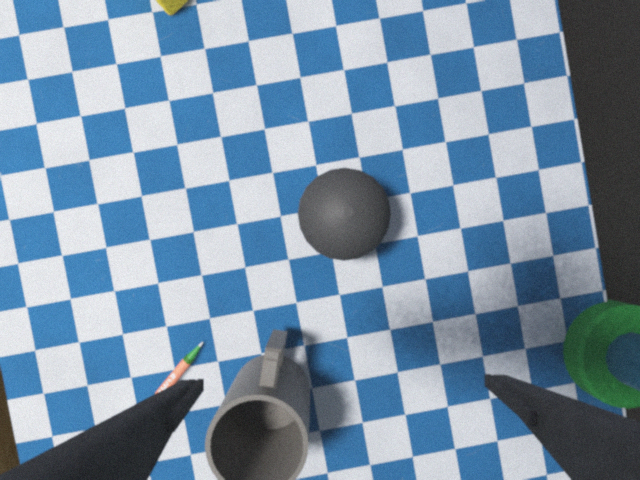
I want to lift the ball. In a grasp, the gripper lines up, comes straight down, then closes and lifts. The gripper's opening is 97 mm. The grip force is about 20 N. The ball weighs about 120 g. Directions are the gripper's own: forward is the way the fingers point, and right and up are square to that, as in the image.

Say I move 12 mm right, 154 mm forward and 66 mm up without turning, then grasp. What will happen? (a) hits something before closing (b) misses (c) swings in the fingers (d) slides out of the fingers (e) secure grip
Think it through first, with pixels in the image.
Open fingertips: (281, 216) and (404, 215)
Their height above the table: 39 mm
Way in: clear.
The fingers overlap it by 34 mm from their tips.
Width at the pads: 72 mm
Once gripped, the pads press on it about 10° from head-on.
Weight: about 120 g
Center of mass: (344, 214), 1 mm horizontally from the middle of where it's gripped
The pads can hold that.
Answer: e

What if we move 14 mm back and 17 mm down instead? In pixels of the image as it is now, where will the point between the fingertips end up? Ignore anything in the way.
(349, 456)

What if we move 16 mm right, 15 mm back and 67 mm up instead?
(401, 182)
